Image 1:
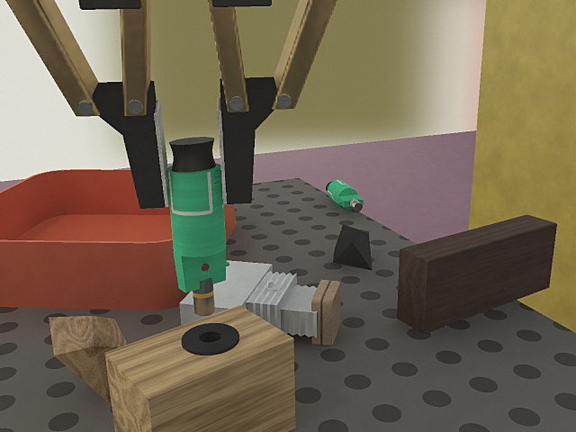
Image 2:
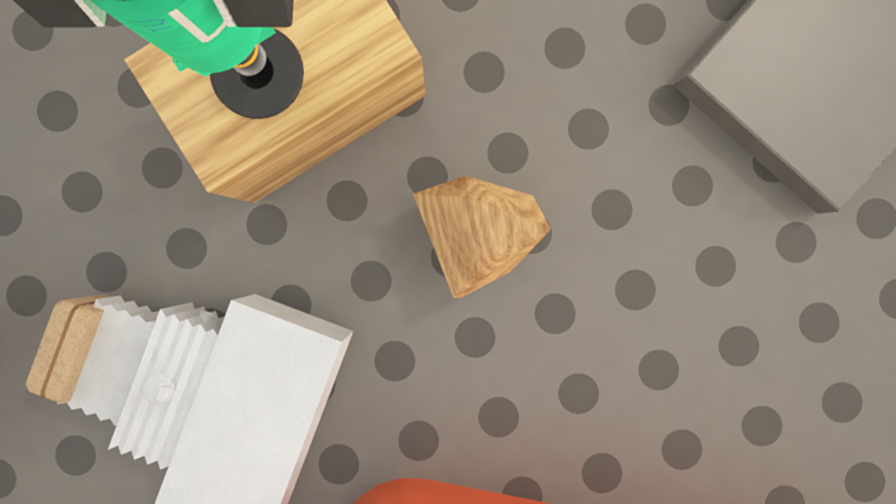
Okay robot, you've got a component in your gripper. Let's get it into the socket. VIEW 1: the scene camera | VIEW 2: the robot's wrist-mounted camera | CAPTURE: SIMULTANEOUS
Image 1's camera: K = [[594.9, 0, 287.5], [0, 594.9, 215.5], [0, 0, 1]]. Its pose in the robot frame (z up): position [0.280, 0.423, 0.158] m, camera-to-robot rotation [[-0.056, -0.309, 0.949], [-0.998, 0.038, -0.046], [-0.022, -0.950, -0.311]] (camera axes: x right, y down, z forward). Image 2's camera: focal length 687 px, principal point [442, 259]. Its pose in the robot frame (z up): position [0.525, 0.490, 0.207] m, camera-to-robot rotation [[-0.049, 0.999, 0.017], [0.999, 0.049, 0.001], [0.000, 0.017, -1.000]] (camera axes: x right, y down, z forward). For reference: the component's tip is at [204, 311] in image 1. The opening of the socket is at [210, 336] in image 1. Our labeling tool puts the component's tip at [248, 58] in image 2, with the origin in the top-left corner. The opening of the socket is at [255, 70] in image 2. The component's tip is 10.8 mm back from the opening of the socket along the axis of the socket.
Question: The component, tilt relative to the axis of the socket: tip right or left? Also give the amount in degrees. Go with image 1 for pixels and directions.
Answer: 0 deg
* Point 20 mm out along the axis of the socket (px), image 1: [207, 289]
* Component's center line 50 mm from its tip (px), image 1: [195, 183]
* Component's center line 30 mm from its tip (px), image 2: [201, 13]
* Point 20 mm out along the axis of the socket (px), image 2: [229, 46]
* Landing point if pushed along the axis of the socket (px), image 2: [261, 70]
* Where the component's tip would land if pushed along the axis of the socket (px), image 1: [206, 336]

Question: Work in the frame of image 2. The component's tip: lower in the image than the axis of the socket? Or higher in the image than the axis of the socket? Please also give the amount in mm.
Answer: 0.0 mm

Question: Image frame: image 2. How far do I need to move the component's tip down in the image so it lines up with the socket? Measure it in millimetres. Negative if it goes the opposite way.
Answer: 0.0
